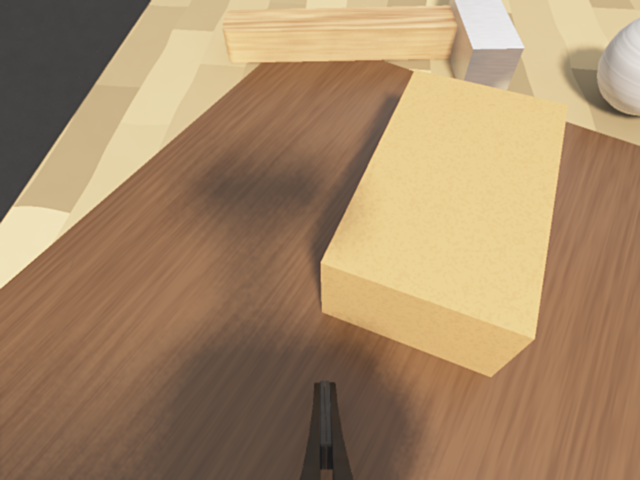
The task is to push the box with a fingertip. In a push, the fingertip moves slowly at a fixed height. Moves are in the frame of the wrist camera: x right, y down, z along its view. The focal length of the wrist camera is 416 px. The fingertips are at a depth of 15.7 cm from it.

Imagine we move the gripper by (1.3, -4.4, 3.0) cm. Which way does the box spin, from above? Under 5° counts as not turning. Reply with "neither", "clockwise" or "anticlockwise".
clockwise
